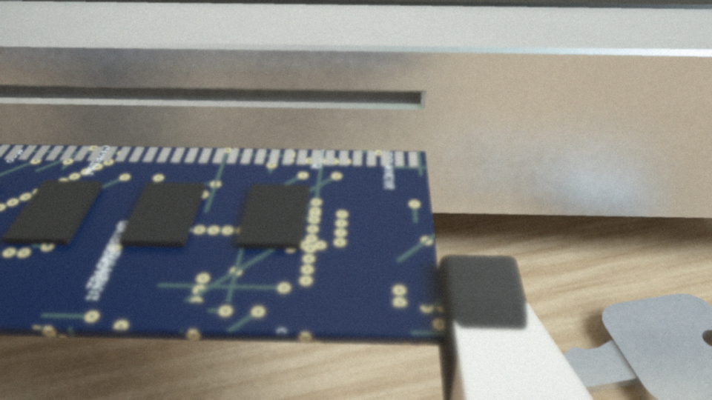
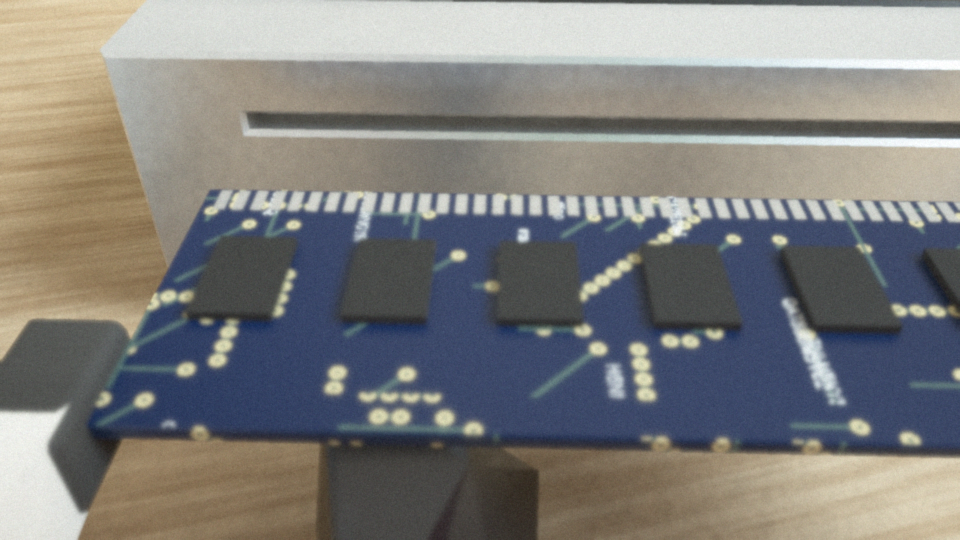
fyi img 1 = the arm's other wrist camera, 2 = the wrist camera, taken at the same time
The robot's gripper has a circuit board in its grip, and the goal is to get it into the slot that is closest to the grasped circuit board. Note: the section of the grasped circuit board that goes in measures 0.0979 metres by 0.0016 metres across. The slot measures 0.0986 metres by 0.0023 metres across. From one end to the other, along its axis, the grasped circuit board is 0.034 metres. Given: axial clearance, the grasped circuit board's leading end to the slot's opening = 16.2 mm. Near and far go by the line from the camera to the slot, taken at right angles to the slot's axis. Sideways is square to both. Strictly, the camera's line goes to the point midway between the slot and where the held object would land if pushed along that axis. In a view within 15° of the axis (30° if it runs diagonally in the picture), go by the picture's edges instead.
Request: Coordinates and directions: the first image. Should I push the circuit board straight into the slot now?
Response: Yes. It's lined up and straight, so push it straight in.
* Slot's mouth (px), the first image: [131, 95]
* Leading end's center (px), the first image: [95, 149]
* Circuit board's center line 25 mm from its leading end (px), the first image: [16, 270]
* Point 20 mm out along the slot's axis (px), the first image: [86, 164]
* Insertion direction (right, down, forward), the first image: [0.03, -0.63, 0.78]
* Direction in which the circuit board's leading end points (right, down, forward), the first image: [0.03, -0.63, 0.78]
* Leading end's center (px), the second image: [652, 201]
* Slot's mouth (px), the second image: [634, 129]
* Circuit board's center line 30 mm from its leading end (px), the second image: [701, 409]
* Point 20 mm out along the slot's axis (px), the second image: [657, 221]
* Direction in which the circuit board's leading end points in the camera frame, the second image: [0.03, -0.63, 0.78]
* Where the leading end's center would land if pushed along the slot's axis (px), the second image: [634, 129]
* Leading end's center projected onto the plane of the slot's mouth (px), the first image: [131, 95]
